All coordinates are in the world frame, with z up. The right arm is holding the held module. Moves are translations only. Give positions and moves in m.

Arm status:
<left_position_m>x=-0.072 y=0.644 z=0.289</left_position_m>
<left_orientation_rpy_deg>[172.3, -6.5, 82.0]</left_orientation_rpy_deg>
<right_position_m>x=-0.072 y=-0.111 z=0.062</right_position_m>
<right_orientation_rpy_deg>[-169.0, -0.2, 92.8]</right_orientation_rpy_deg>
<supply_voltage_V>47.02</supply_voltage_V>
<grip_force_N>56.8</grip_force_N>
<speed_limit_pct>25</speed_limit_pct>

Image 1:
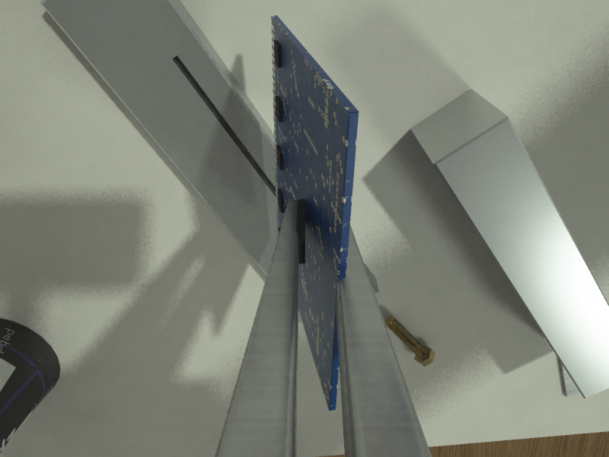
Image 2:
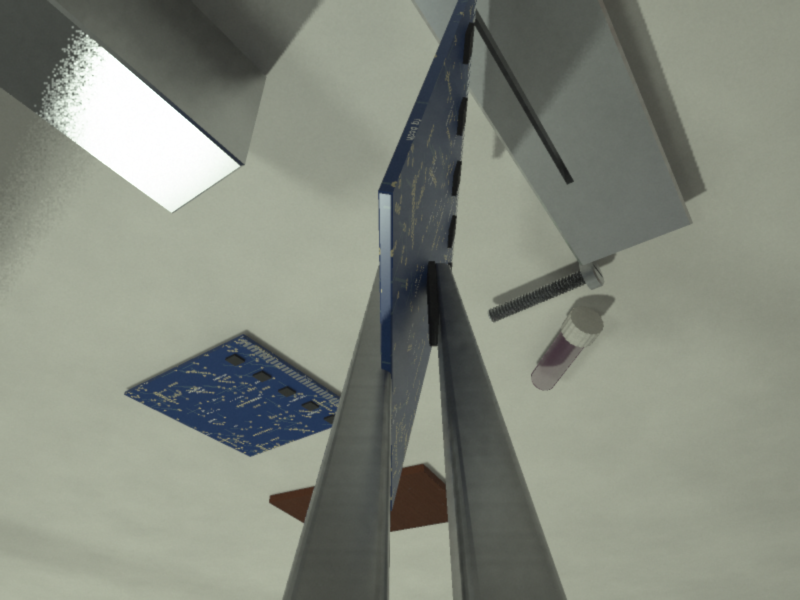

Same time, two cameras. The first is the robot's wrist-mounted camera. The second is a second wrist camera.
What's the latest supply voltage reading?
47.02 V
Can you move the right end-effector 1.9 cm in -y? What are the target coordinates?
x=-0.072 y=-0.130 z=0.062
